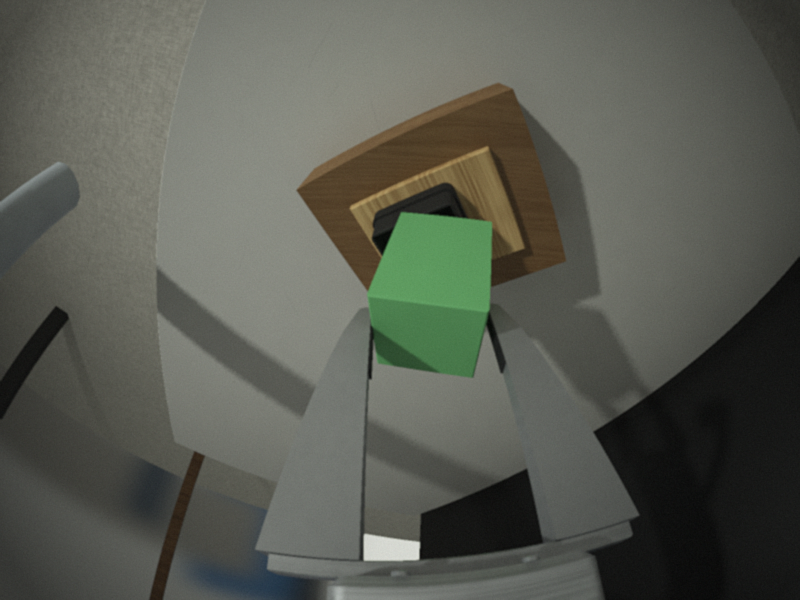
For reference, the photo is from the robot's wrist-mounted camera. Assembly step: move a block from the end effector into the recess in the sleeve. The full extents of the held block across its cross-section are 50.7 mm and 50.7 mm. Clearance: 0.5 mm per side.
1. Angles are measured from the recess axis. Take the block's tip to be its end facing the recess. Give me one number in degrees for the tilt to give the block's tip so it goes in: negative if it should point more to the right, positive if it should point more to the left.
+9°
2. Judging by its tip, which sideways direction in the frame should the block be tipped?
Left
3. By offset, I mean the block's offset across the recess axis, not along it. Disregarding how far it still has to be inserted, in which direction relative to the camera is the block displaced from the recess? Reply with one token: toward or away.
toward
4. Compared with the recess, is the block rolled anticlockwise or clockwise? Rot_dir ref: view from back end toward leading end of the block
clockwise
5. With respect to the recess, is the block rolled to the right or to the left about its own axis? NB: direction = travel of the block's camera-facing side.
right
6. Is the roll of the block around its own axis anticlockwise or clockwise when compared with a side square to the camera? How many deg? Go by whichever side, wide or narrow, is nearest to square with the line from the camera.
6° anticlockwise
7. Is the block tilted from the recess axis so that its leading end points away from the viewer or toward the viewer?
toward
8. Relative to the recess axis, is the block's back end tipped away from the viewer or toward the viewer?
away
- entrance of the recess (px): (428, 254)
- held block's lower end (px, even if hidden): (444, 252)
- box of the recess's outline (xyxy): [372, 205, 480, 296]
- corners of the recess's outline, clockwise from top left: (372, 237), (450, 205), (480, 271), (409, 296)
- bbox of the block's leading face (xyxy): [402, 212, 490, 287]
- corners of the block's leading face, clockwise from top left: (402, 212), (490, 222), (480, 287), (405, 277)
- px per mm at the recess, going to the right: 1.6
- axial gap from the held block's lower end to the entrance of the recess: 8.3 mm
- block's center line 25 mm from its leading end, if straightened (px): (446, 276)
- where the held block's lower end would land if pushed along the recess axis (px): (443, 244)
